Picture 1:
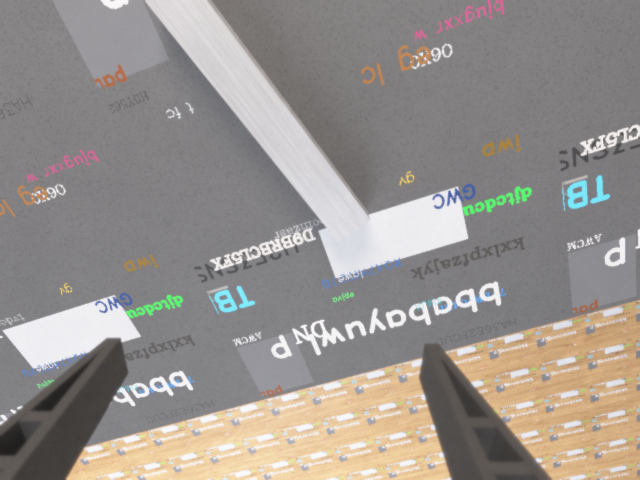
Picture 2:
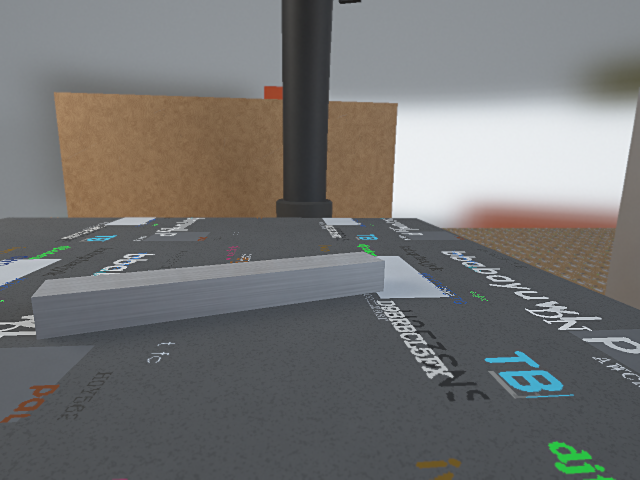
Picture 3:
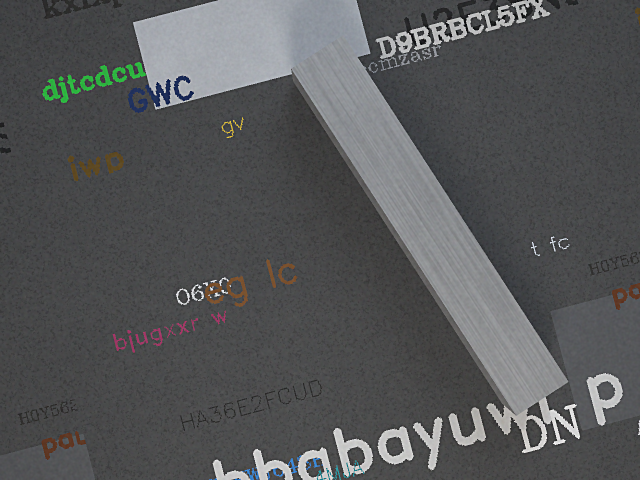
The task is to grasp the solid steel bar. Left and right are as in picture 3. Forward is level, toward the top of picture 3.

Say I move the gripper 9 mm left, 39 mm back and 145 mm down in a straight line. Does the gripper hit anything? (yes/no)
no
